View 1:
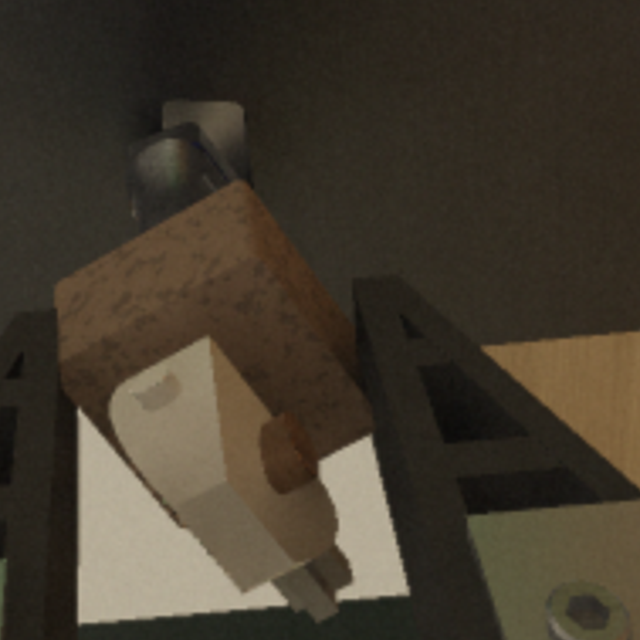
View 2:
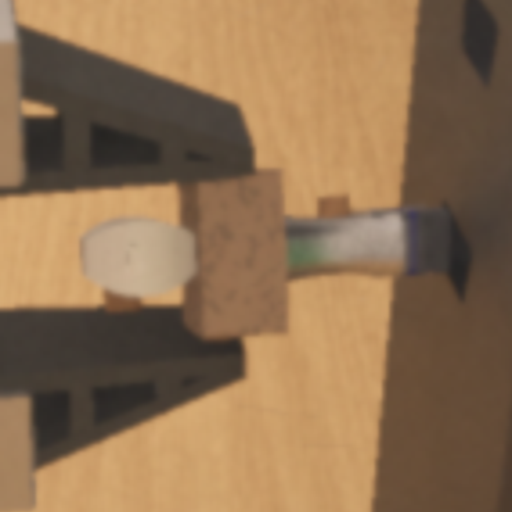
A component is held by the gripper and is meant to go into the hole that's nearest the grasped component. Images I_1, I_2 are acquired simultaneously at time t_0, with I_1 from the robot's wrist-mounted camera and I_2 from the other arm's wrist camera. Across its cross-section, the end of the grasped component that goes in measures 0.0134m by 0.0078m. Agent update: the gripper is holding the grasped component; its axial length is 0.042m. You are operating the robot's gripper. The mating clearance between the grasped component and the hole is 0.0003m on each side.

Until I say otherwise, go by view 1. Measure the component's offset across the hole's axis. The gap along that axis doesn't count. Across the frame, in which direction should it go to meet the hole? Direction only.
right
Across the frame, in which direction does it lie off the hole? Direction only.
left
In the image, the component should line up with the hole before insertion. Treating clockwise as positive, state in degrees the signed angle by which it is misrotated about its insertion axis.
-27.0°
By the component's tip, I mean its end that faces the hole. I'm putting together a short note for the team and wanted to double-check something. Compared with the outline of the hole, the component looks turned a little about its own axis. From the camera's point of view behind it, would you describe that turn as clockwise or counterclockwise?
Counterclockwise
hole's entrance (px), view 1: (208, 158)
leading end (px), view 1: (191, 175)
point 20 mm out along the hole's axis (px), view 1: (227, 289)
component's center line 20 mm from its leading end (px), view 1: (207, 312)
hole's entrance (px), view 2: (454, 253)
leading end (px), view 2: (436, 239)
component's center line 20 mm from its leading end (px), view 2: (272, 247)
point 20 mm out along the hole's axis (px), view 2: (290, 261)
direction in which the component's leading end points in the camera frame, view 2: [0.99, -0.06, 0.13]
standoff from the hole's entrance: 2.2 mm
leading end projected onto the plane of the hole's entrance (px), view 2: (454, 238)
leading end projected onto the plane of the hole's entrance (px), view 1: (190, 162)
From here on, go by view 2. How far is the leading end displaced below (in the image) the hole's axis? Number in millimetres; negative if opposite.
-1.8
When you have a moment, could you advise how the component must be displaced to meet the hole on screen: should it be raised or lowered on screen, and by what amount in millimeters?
Lowered, 1.8 mm
